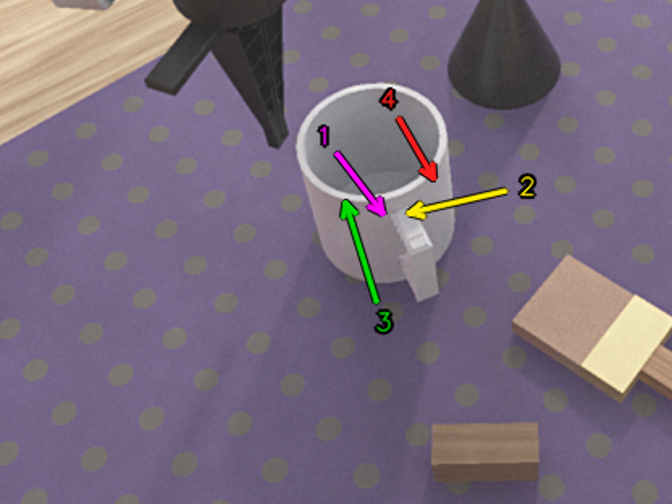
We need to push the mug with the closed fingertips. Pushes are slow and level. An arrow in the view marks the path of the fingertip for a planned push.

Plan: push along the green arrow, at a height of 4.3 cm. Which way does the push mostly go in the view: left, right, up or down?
up

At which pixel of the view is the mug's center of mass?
(384, 198)

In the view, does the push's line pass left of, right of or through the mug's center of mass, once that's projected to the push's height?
Left of it

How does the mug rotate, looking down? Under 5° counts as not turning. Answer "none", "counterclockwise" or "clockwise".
clockwise
